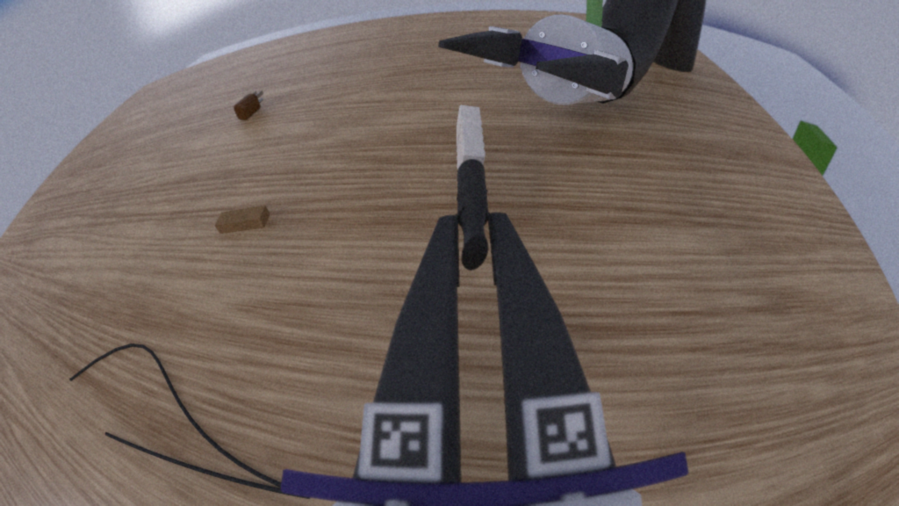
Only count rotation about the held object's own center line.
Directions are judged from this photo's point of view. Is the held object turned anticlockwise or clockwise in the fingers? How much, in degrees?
Clockwise, 12°

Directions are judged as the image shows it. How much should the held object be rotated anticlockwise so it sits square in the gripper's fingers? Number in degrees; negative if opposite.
+12

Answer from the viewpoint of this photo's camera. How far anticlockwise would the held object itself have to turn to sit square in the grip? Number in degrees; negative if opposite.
+12
